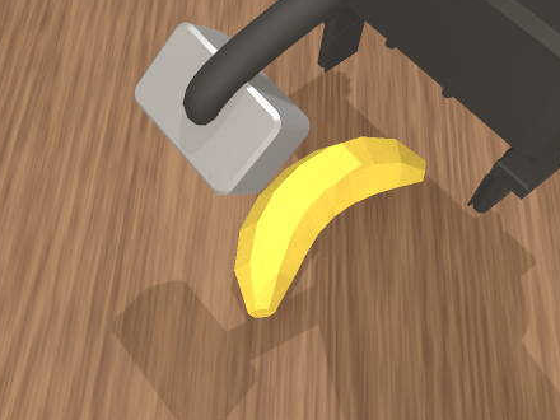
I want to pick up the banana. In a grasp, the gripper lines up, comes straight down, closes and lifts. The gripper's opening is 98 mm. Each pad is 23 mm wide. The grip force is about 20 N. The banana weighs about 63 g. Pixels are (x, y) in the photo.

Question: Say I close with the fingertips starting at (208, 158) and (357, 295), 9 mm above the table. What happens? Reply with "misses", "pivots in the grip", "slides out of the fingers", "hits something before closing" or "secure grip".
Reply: secure grip
